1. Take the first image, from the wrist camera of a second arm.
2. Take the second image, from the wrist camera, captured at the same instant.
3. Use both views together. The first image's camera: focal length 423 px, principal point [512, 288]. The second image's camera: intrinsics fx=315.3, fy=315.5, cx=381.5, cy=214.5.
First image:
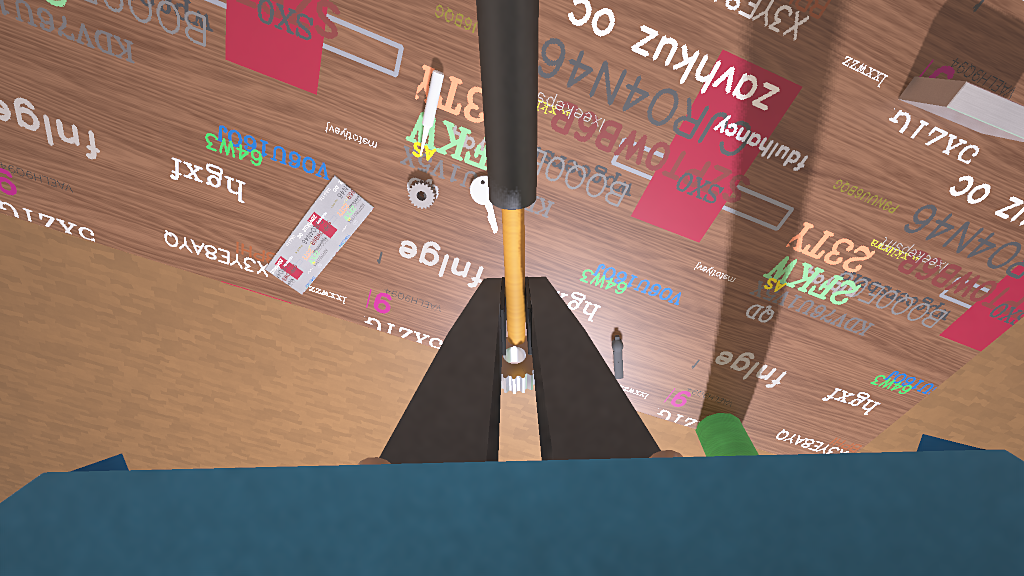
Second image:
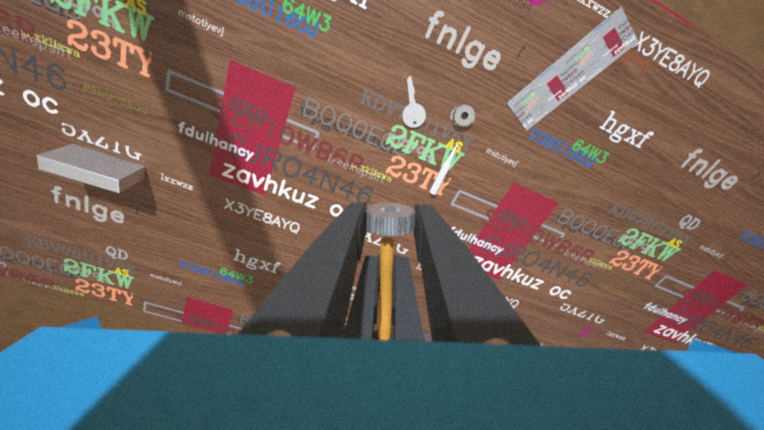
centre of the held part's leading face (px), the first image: [514, 355]
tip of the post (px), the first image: [516, 338]
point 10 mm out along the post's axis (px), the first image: [517, 355]
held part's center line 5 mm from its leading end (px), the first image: [514, 363]
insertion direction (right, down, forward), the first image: [-0.03, -0.78, -0.63]
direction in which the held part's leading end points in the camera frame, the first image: [-0.03, -0.78, -0.63]
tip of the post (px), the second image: [387, 239]
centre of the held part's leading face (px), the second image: [389, 226]
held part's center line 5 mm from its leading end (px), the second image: [390, 217]
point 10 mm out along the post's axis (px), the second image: [387, 221]
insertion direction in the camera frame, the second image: [-0.03, 0.94, 0.33]
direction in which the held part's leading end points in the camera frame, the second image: [-0.03, 0.94, 0.33]
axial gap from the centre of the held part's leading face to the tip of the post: 7.8 mm
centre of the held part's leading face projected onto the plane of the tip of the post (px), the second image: [389, 241]
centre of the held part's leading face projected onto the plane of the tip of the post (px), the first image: [514, 341]

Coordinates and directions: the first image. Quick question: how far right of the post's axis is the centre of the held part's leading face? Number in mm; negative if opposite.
-1.0

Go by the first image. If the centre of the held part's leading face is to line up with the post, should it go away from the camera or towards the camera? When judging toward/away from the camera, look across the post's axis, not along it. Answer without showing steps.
away
